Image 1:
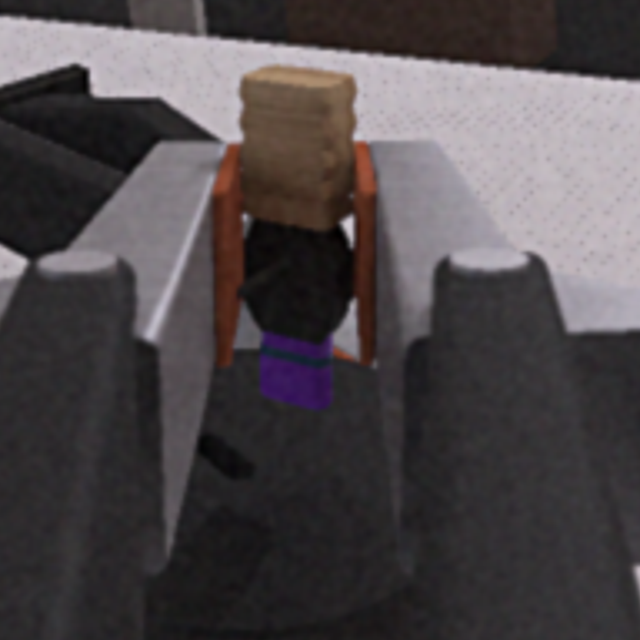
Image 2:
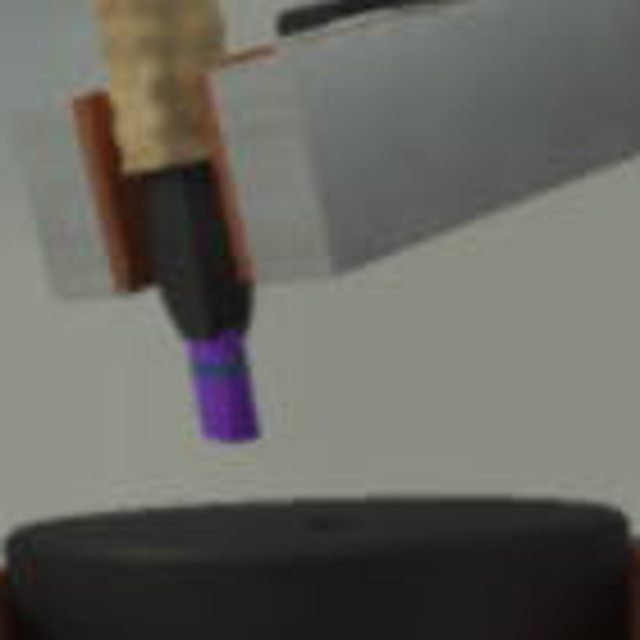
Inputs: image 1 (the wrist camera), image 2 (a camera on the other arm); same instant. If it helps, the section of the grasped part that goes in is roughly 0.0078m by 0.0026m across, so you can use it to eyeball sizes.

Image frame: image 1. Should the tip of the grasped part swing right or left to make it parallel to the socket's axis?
right
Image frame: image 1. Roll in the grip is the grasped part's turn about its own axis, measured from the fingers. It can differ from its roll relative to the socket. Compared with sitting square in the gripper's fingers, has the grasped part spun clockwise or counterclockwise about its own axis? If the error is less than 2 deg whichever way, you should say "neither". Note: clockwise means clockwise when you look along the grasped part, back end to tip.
clockwise
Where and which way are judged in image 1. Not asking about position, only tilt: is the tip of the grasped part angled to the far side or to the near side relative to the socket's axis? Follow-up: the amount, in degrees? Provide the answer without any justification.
10 deg to the near side
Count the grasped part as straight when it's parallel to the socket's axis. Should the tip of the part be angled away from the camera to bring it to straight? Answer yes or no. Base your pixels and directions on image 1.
yes
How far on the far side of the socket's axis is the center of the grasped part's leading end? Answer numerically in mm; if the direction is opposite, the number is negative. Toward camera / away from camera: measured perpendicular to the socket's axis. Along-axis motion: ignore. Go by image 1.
+1
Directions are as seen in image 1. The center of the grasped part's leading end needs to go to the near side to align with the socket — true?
yes
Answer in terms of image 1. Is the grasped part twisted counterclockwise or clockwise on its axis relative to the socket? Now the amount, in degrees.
22 deg counterclockwise
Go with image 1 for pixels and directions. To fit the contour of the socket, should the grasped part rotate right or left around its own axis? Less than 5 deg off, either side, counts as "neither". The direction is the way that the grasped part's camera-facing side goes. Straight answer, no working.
left
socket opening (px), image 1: [223, 456]
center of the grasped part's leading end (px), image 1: [295, 398]
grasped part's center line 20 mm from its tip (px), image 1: [297, 212]
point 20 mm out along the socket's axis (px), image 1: [216, 293]
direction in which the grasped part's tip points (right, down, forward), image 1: [0.02, 0.98, 0.20]
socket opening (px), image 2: [328, 522]
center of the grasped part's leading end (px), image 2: [231, 436]
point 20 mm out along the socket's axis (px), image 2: [318, 238]
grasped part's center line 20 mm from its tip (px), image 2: [183, 163]
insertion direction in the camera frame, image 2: [0.04, 1.00, 0.04]
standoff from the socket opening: 6 mm
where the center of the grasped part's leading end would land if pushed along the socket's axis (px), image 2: [234, 521]
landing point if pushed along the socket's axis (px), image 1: [296, 445]
